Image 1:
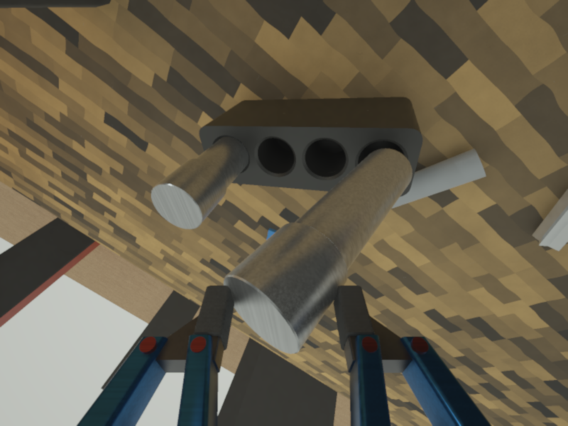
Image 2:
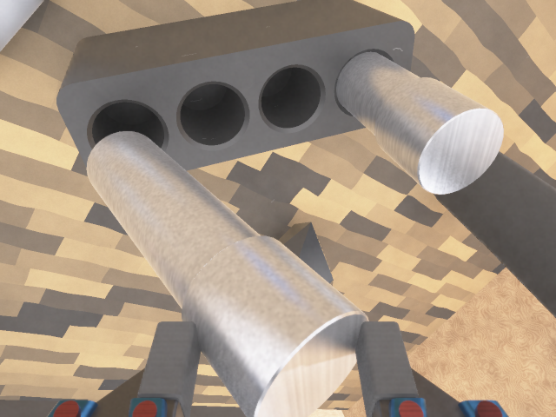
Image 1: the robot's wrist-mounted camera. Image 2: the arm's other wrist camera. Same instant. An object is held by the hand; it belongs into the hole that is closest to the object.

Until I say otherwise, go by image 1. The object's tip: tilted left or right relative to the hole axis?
right
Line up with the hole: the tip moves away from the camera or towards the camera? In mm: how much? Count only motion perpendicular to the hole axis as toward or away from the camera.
3.1 mm away
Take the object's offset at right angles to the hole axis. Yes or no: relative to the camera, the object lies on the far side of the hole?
No
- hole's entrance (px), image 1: [380, 163]
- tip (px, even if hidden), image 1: [387, 170]
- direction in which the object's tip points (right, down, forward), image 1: [0.62, -0.51, 0.60]
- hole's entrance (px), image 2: [129, 136]
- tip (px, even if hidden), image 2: [123, 163]
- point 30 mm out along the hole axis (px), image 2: [129, 169]
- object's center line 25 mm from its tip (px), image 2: [146, 188]
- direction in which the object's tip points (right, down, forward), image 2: [-0.62, -0.47, 0.63]
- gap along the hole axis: 17.7 mm
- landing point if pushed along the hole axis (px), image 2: [124, 145]
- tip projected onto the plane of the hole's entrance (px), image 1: [386, 158]
